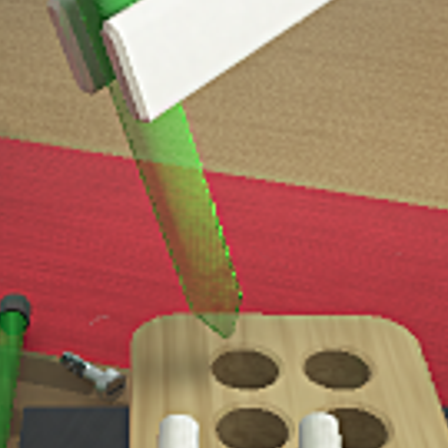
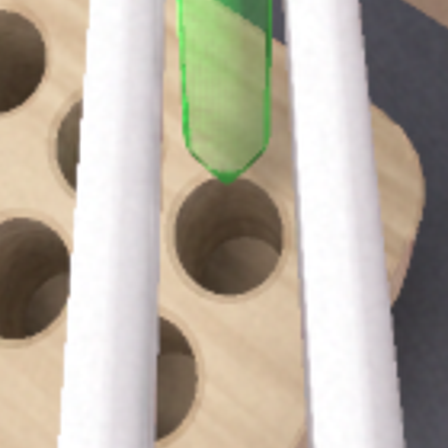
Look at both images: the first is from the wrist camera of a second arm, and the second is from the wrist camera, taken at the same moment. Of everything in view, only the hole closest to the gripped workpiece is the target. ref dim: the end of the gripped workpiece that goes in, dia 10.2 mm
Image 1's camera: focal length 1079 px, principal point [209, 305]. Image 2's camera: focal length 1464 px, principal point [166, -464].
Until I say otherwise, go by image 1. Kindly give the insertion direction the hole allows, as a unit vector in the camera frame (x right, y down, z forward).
[-0.04, 0.83, 0.56]
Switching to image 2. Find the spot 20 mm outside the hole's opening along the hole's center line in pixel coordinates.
[218, 201]
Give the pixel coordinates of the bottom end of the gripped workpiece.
[227, 173]
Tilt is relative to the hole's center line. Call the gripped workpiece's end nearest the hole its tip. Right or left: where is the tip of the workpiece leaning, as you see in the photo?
left
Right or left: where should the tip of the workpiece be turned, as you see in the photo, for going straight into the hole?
right
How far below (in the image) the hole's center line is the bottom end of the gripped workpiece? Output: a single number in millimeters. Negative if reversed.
-5.0
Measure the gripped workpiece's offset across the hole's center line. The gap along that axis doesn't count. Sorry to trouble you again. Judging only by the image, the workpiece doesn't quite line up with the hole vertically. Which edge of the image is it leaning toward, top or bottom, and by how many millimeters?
Top, 5.0 mm
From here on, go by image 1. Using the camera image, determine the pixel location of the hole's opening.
[245, 365]
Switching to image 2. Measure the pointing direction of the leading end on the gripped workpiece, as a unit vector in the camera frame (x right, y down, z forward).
[0.03, 0.81, 0.59]
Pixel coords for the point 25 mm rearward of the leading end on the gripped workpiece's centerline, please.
[225, 49]
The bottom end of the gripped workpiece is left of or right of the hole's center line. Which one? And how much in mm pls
Right, 0.5 mm
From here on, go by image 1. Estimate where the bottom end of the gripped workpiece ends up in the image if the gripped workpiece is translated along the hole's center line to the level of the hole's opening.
[224, 372]
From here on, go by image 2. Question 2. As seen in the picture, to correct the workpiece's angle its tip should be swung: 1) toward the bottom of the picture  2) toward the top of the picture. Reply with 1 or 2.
2
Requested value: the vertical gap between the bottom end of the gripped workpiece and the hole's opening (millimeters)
9.7 mm
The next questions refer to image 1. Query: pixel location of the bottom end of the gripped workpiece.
[227, 333]
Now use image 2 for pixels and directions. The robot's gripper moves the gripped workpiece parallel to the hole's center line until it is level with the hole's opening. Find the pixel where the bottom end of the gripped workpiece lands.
[231, 189]
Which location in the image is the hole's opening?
[228, 232]
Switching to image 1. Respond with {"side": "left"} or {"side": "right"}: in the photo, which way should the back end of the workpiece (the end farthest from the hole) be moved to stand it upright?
{"side": "right"}
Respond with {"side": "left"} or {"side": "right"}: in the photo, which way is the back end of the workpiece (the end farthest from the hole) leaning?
{"side": "left"}
